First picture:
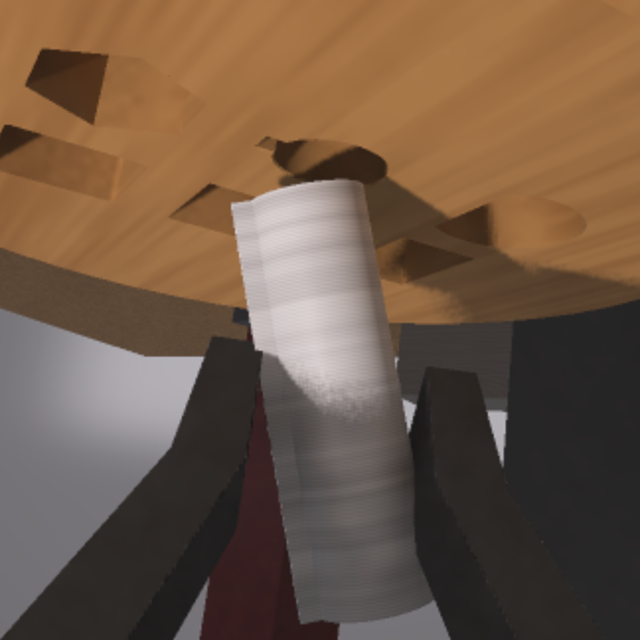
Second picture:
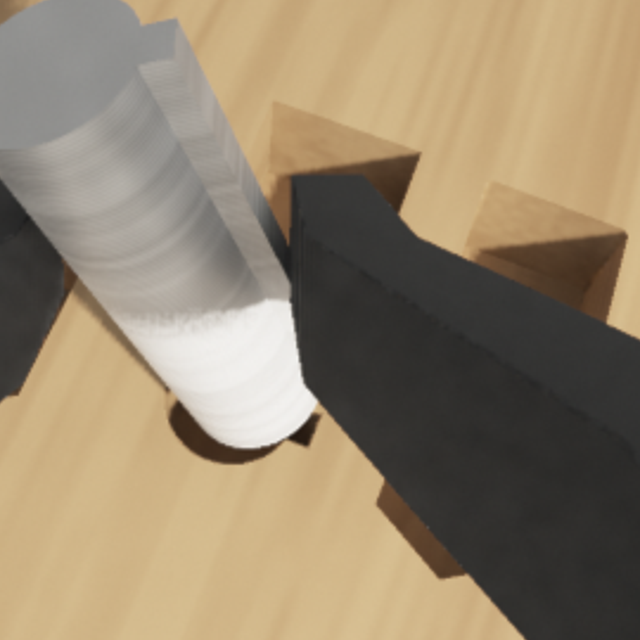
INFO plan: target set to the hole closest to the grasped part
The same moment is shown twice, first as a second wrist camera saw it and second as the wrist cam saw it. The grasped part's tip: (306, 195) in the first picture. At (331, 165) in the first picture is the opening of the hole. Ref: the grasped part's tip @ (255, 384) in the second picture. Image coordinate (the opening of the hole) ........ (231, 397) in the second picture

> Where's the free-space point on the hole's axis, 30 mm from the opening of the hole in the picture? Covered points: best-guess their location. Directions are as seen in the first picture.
(308, 330)
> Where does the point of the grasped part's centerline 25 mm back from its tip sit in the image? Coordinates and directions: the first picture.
(331, 337)
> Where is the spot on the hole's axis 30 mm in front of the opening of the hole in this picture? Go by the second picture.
(232, 325)
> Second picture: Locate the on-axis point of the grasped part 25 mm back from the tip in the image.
(198, 299)
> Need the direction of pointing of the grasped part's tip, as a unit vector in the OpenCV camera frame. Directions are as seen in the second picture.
[0.30, 0.54, 0.78]
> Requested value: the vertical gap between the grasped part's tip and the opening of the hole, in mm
6
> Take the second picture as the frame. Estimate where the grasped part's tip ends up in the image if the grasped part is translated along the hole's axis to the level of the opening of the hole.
(254, 397)
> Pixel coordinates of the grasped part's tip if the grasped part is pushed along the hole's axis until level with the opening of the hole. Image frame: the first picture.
(311, 162)
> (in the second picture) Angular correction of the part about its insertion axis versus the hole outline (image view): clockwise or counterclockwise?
clockwise
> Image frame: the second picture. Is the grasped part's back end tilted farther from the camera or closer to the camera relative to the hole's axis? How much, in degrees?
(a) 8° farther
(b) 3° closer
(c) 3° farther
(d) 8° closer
a
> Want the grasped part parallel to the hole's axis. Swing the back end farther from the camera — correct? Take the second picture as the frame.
no
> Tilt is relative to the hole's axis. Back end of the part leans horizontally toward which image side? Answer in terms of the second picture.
Left
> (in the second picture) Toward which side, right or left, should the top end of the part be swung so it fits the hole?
right
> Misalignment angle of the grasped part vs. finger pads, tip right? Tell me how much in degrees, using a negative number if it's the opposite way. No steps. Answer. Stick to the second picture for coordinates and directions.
18
